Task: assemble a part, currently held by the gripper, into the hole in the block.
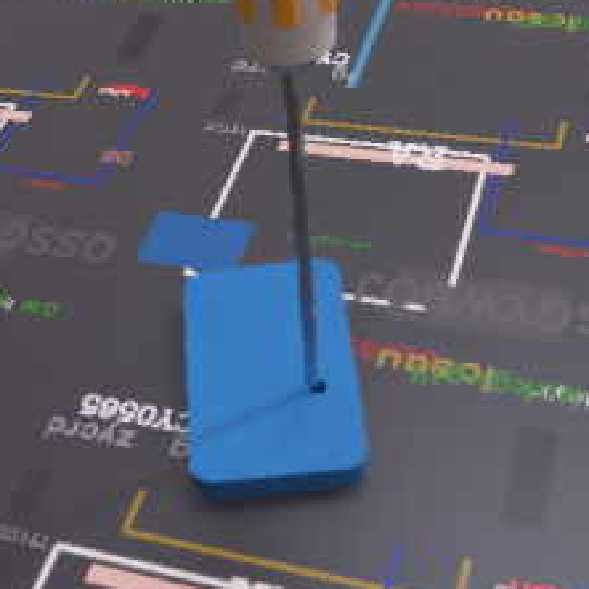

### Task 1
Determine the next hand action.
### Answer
Swing the part's back end 5° nearer to the camera, pivoting on its tip. Roll it 11° anticlockwise, as seen from its back end. Shift the part 1.4 mm to the right. Then push it straight in.
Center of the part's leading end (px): [312, 382]
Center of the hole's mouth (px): [318, 386]
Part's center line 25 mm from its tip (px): [307, 302]
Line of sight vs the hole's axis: 41°
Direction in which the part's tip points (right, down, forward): [0.12, 0.61, 0.78]
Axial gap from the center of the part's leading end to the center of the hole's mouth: 1.9 mm
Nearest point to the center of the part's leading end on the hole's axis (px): [318, 381]
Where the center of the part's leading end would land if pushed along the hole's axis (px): [312, 387]
